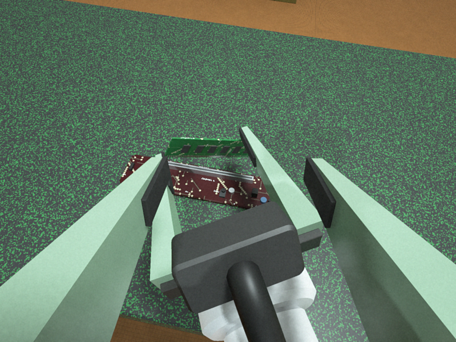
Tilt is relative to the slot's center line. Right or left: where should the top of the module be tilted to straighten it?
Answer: left

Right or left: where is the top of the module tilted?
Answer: right

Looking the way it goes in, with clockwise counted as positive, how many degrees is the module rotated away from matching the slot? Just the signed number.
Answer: -27

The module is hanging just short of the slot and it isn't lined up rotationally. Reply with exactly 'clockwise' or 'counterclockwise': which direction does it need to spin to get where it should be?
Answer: clockwise

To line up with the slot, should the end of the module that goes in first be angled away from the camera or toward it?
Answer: toward

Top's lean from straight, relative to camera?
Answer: 4° toward the camera.

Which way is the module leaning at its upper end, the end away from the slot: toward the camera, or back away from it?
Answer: Toward the camera
